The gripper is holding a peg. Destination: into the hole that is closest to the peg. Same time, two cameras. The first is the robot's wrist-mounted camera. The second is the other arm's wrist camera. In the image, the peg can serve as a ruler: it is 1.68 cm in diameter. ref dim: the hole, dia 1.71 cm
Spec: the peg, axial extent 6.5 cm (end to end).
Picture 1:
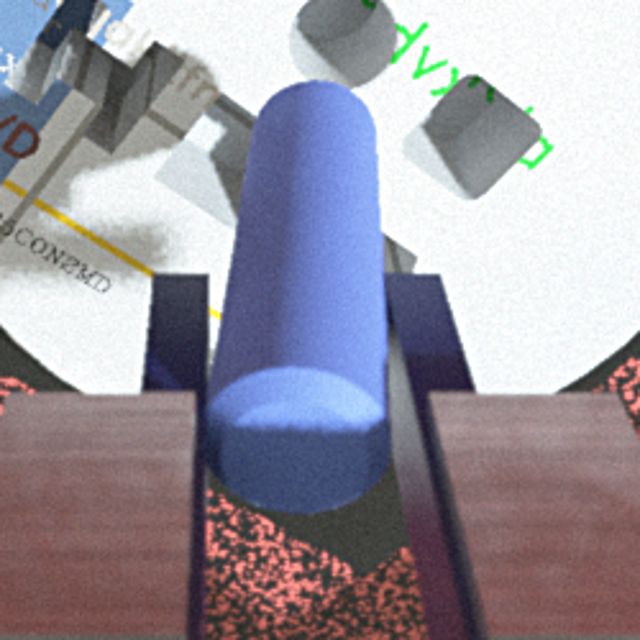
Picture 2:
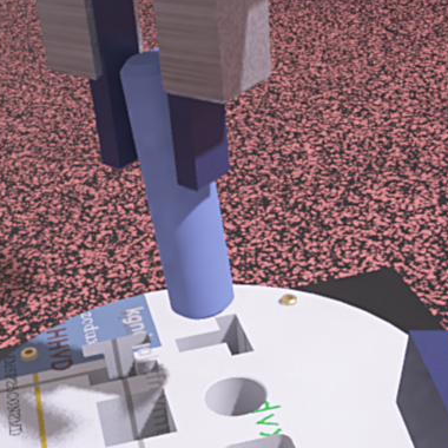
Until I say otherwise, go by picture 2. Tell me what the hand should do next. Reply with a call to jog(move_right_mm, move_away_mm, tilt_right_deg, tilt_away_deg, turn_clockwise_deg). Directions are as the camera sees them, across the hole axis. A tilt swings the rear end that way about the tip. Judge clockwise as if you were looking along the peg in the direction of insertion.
jog(6.0, -2.5, 4, -4, 0)

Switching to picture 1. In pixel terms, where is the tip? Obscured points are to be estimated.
(314, 131)

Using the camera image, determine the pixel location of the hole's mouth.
(342, 41)

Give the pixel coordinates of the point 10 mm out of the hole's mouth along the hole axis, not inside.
(348, 65)

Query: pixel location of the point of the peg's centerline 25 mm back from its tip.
(309, 224)

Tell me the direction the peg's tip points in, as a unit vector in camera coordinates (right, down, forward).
[0.09, -0.54, 0.84]

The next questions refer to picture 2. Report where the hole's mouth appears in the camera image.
(235, 394)

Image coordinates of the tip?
(203, 306)

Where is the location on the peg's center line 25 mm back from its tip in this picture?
(186, 219)

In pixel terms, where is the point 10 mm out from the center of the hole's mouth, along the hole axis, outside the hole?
(232, 366)

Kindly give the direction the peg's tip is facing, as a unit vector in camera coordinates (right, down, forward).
[0.20, 0.84, 0.51]

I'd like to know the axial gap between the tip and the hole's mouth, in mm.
28 mm

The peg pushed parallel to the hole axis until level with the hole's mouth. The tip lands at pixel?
(212, 391)

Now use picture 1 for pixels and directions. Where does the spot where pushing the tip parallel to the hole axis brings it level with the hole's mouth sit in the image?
(302, 54)
